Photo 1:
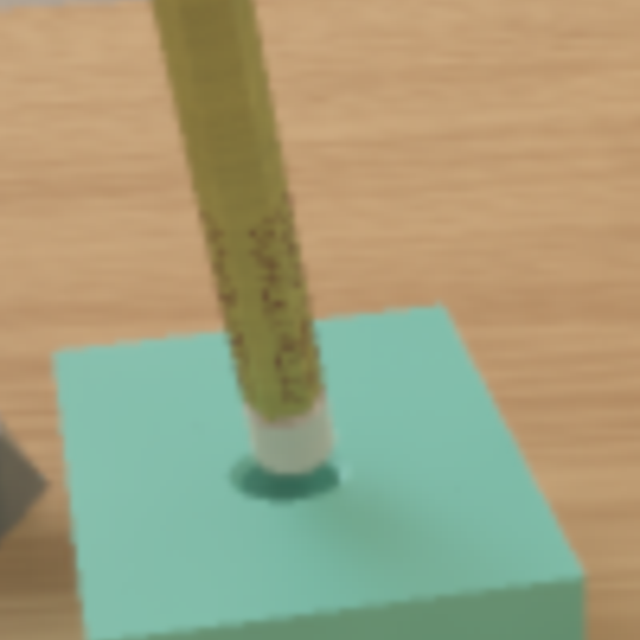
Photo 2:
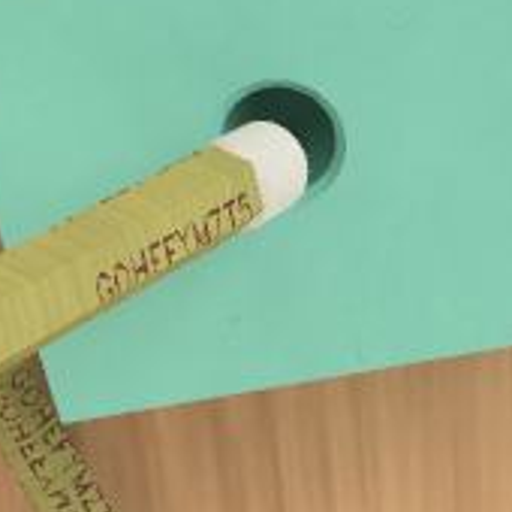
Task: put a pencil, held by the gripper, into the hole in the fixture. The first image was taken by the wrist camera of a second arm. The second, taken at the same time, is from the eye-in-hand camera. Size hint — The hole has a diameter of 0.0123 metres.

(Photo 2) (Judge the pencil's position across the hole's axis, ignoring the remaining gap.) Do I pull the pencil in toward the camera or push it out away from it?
Pull it in toward the camera, 1.0 mm.

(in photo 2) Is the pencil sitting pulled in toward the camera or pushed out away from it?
Pushed out away from the camera, 1.0 mm.

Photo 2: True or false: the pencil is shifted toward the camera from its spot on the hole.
False

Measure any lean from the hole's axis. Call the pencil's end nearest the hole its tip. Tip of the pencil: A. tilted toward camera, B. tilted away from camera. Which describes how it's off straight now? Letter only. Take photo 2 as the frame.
A

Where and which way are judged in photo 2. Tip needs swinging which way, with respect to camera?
Away from the camera.

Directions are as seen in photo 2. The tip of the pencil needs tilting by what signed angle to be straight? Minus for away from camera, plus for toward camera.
-6°

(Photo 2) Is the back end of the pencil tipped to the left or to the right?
left

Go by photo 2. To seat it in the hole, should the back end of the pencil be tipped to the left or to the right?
right
